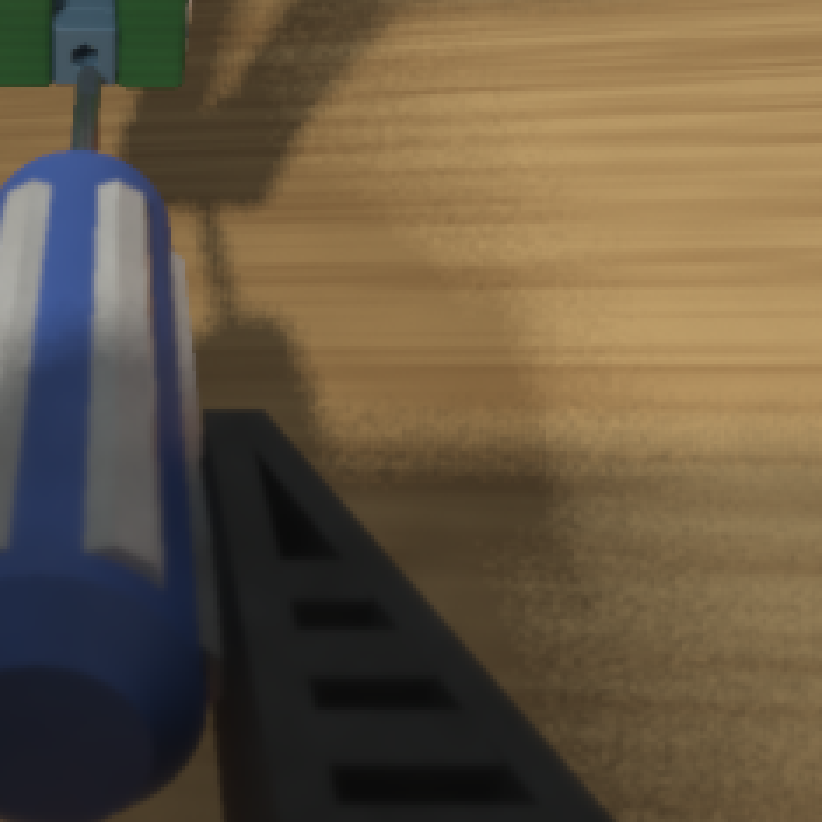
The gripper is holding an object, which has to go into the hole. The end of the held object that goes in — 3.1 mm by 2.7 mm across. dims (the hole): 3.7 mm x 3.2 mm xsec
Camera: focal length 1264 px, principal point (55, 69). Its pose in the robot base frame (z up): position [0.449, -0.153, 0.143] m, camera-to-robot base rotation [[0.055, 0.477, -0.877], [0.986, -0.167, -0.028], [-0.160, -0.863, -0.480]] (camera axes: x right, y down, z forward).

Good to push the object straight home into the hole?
No. Tilt the object's rear end 10 deg away from the camera, pivoting on its tip. Twist it 24 deg clockwise, as seen from its rear end. Move the object 0.5 mm left and 0.9 mm toward the camera. Then guide it straight in.
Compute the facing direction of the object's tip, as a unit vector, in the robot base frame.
[-0.98, 0.08, -0.16]
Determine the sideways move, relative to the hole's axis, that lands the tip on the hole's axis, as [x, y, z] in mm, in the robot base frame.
[0.0, -0.4, 0.9]
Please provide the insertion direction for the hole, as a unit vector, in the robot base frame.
[-1.00, 0.07, 0.02]
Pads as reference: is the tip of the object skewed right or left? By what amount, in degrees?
Right, 3 deg
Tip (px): (89, 76)
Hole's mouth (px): (85, 58)
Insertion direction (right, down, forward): [0.01, -0.51, 0.86]
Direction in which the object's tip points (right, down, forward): [0.05, -0.34, 0.94]
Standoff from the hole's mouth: 3.0 mm
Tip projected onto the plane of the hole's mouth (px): (89, 64)
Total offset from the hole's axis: 1.0 mm
